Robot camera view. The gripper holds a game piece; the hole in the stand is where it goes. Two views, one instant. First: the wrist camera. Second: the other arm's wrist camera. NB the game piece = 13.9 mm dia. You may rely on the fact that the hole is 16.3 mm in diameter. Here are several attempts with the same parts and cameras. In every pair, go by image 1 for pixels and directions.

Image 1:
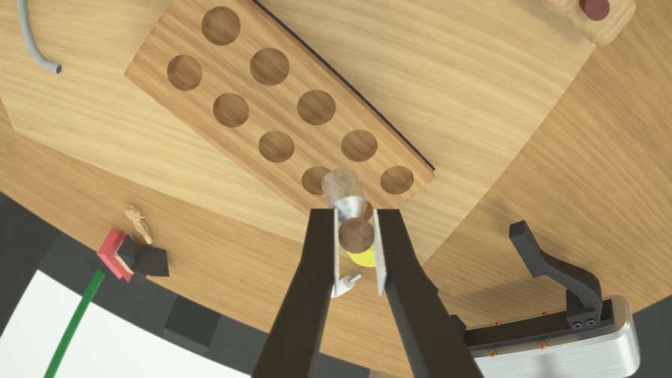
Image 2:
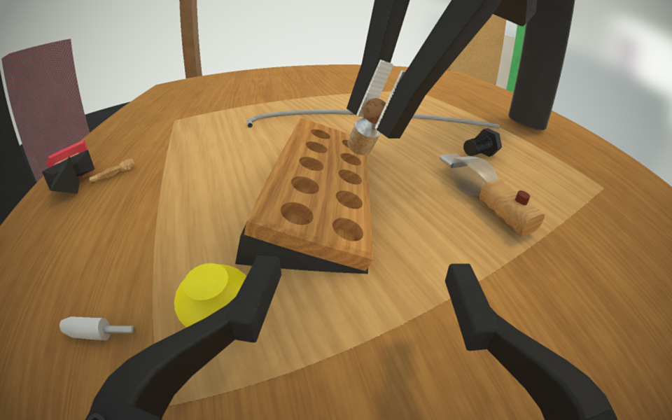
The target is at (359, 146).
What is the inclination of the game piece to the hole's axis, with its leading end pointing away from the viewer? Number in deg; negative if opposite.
-17
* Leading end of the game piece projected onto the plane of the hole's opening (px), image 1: (338, 143)

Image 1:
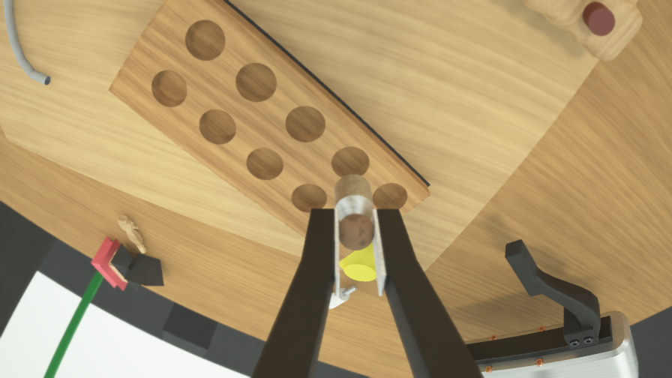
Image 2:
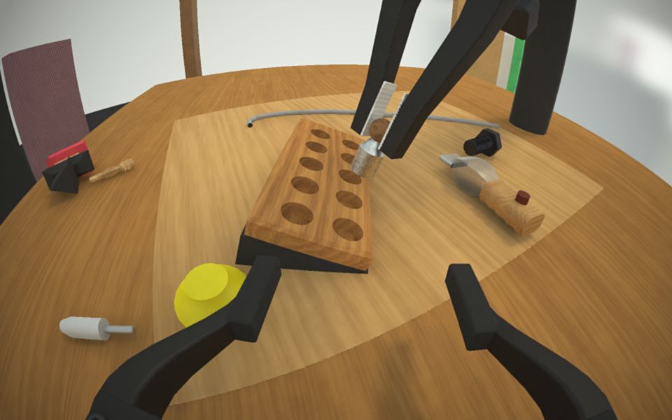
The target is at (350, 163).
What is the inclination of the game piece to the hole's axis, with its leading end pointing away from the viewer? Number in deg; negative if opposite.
0
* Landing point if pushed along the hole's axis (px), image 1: (350, 163)

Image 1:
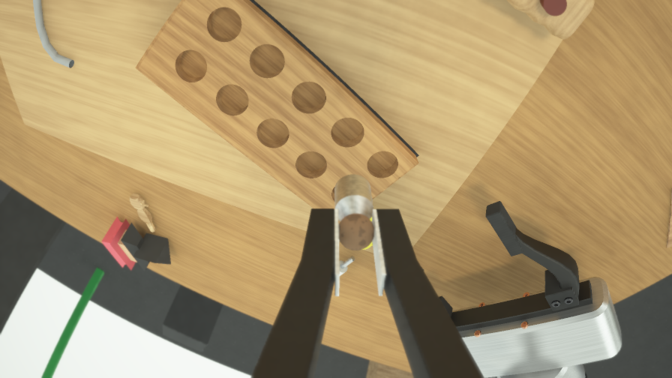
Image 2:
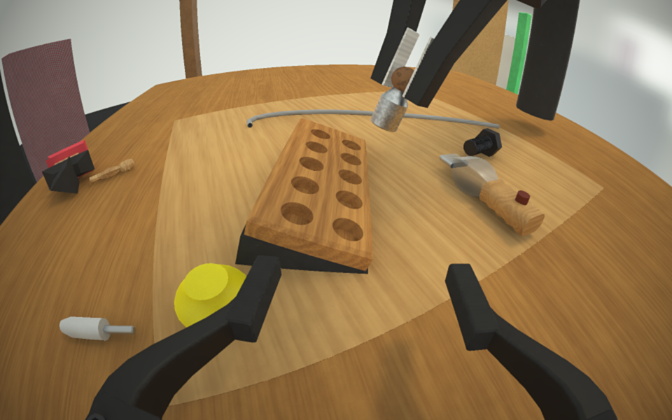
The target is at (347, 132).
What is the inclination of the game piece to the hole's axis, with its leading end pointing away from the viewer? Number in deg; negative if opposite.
0
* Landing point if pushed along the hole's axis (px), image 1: (348, 134)

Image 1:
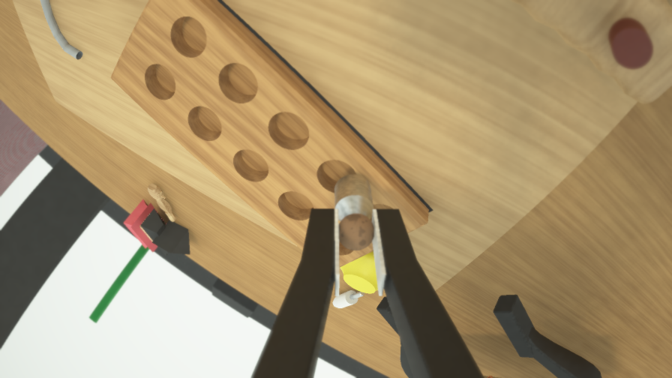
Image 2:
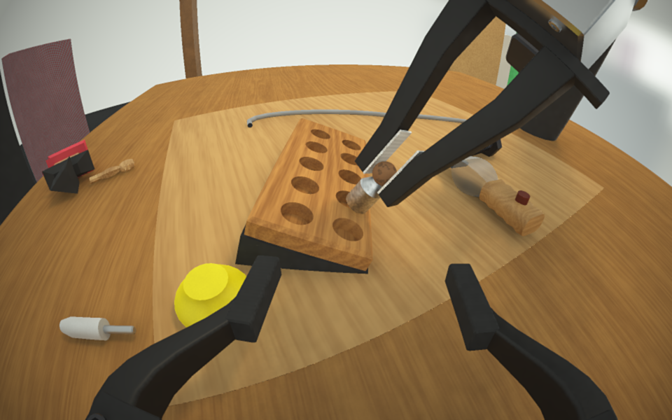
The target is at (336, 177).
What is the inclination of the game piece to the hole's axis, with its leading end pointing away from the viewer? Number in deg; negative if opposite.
7
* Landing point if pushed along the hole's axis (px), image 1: (353, 184)
